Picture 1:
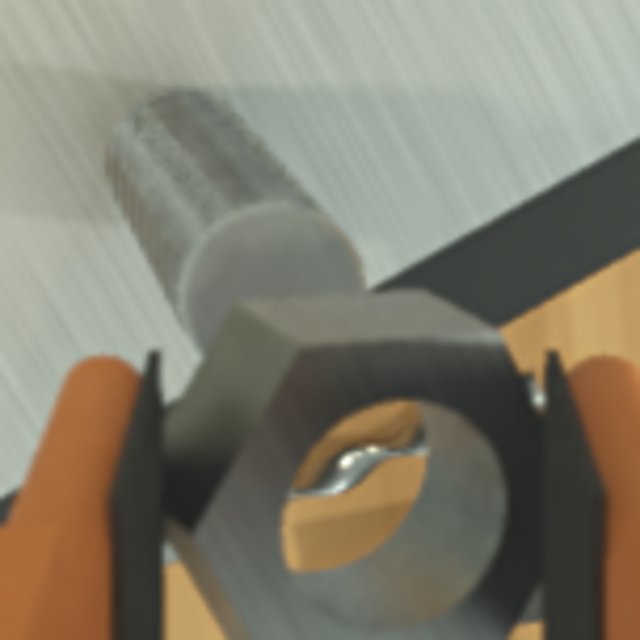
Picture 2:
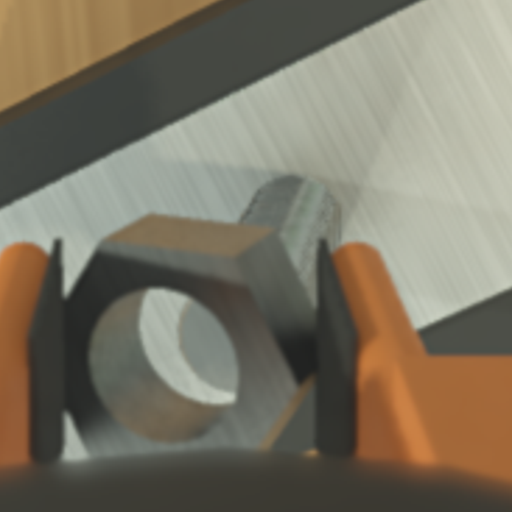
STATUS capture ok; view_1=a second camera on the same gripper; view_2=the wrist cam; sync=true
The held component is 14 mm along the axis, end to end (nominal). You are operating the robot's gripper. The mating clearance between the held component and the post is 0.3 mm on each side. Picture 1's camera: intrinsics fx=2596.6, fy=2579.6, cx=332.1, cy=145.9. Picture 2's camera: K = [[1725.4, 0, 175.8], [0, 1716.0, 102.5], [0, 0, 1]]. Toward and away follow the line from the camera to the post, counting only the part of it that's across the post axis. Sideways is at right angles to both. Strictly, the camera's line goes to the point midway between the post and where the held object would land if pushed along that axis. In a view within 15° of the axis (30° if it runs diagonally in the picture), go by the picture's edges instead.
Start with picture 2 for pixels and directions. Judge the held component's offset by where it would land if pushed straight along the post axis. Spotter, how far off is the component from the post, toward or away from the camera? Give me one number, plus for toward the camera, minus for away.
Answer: +7 mm
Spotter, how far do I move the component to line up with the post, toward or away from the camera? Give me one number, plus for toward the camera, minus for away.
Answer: -7 mm
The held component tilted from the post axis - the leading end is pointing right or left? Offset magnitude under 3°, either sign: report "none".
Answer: Right
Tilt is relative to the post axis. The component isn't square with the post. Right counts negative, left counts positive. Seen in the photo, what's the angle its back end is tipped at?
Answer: 10°
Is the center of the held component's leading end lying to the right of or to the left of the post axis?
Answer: Left
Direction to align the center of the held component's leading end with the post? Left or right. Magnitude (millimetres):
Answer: 3 mm right
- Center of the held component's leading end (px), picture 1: (323,463)
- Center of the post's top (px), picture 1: (273,296)
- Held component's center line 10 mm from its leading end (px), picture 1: (375,502)
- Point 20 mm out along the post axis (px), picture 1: (316,358)
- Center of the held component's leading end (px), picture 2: (209,331)
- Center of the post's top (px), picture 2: (238,336)
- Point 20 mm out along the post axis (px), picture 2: (212,389)
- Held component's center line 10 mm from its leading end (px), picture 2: (175,357)
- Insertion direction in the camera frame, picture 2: [0.18, -0.17, 0.97]
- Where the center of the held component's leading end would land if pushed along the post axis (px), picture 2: (237,278)
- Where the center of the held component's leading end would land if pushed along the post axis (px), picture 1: (275,384)
